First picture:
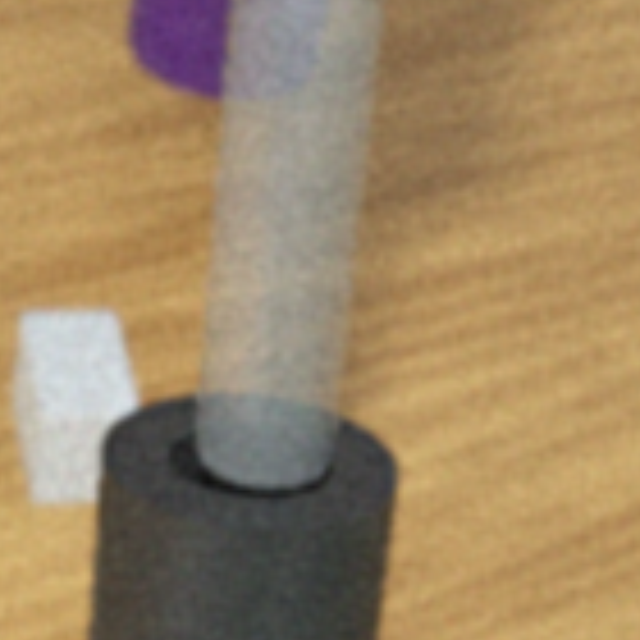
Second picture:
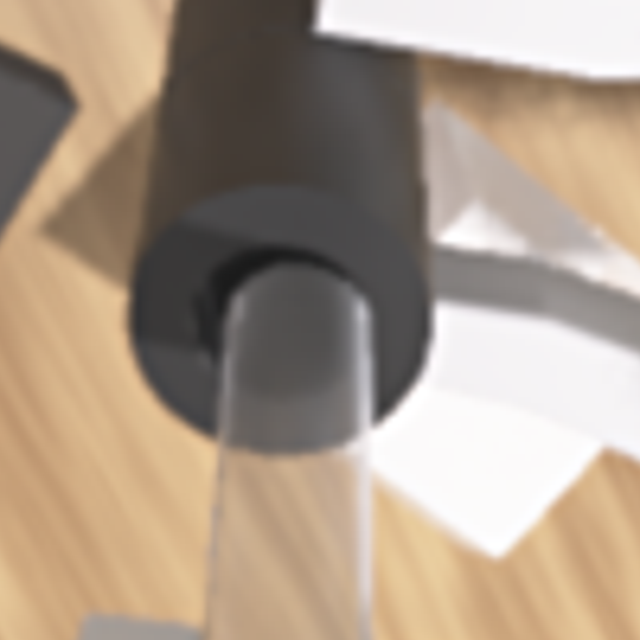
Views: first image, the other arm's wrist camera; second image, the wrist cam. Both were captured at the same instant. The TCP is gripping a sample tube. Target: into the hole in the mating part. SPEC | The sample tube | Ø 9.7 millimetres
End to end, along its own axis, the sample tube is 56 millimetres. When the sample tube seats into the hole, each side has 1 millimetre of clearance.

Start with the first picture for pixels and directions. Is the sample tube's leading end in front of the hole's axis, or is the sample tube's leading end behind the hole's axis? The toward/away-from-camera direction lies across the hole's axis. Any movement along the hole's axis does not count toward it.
in front
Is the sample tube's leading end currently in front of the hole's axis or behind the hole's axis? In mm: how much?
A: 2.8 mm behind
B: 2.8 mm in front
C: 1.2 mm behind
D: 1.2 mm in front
D
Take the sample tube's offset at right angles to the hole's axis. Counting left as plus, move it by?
0.9 mm
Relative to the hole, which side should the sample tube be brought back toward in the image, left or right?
Left
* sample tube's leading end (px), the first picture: (262, 458)
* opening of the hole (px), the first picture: (249, 456)
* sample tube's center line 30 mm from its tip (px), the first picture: (303, 49)
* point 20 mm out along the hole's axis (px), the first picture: (275, 194)
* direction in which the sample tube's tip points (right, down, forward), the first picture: [-0.06, 0.93, 0.37]
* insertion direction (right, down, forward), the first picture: [-0.06, 0.93, 0.37]
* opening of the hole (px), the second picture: (279, 323)
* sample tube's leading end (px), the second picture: (298, 320)
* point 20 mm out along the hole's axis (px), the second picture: (271, 482)
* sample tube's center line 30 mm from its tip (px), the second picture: (289, 572)
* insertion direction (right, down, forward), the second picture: [0.07, -0.36, 0.93]
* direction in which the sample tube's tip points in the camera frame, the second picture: [0.07, -0.36, 0.93]
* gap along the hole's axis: 0.5 mm
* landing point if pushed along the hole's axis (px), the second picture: (298, 316)
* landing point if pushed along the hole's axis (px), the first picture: (261, 465)
